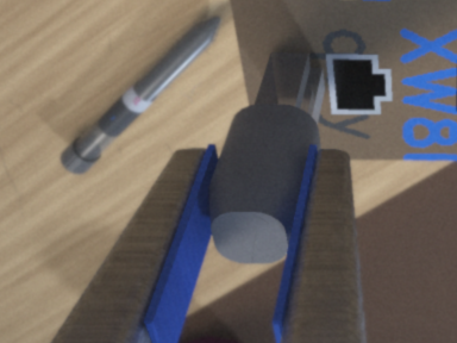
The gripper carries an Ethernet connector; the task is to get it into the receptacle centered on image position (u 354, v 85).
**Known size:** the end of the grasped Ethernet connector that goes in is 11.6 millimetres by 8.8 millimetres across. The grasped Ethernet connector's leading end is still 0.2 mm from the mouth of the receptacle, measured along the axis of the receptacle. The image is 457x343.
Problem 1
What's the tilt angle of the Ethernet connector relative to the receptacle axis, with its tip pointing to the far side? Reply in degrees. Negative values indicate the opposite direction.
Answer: 0.0
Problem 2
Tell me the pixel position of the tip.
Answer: [293, 77]
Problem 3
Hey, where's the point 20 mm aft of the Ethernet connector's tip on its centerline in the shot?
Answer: [271, 158]
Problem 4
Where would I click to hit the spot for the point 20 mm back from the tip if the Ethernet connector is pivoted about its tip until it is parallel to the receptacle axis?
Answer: [271, 158]
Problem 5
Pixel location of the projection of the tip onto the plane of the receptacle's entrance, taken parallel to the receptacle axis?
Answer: [293, 76]
